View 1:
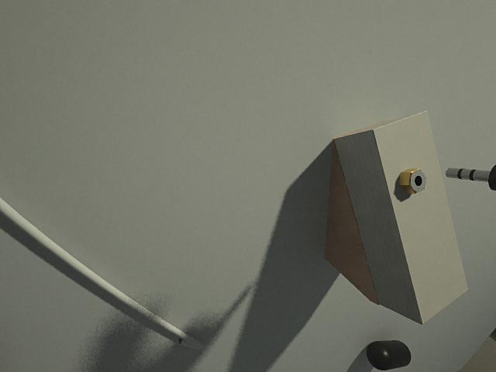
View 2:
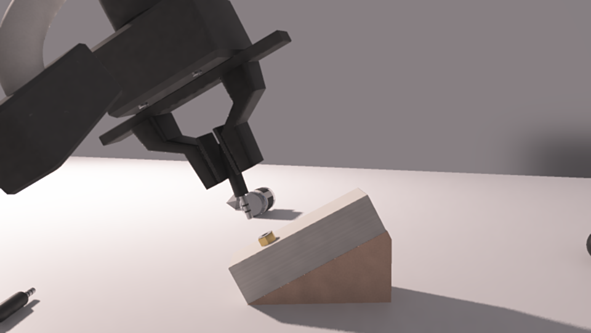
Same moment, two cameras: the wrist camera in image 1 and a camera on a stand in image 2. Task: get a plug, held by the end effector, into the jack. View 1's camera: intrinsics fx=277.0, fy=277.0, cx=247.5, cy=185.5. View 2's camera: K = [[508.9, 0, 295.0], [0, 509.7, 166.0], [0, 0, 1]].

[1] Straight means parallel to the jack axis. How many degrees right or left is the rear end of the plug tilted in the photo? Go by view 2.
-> 8° right.
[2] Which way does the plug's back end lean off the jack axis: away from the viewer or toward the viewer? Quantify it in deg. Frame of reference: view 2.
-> Toward, 2 degrees
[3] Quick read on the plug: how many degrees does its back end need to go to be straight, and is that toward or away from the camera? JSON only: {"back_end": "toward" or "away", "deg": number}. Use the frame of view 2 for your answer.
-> {"back_end": "away", "deg": 2}
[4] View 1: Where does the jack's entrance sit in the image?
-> [418, 180]
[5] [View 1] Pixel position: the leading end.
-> [447, 172]
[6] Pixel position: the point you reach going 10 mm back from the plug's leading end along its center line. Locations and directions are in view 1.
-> [481, 175]
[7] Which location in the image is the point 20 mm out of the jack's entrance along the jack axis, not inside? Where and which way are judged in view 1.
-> [477, 179]
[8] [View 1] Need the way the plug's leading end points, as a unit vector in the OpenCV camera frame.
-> [-0.39, -0.15, 0.91]
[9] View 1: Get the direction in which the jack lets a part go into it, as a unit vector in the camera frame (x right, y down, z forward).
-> [-0.37, 0.00, 0.93]
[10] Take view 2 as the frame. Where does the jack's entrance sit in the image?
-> [264, 234]
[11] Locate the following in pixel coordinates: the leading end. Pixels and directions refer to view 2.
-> [250, 218]
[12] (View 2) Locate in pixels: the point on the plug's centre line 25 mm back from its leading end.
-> [235, 175]
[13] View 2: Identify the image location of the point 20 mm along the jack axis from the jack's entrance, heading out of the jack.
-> [247, 202]
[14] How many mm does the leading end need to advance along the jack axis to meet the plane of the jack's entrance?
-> 11.2 mm
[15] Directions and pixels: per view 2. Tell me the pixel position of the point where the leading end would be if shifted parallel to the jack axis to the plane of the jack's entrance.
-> [260, 236]
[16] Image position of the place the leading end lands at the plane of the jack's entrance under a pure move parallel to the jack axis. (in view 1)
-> [417, 173]
